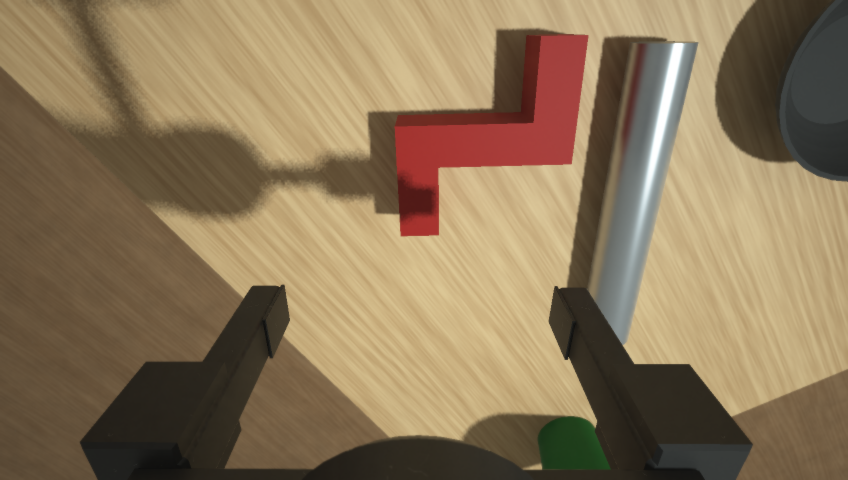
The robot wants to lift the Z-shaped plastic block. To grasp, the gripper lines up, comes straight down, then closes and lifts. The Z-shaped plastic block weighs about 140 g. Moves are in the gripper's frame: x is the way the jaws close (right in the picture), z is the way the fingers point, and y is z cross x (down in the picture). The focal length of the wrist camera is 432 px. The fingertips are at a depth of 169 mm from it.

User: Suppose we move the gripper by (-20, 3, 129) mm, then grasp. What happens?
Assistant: It's held firmly, and lifts cleanly.

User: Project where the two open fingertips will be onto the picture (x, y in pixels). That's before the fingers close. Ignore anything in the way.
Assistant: (311, 193) and (467, 195)

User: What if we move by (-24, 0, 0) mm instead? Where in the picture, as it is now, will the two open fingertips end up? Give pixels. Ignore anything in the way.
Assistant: (225, 302) and (489, 303)

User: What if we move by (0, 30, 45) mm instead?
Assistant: (319, 299) and (519, 301)

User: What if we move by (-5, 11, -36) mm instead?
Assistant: (245, 391) and (559, 393)

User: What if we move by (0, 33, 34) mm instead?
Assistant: (315, 319) and (523, 320)
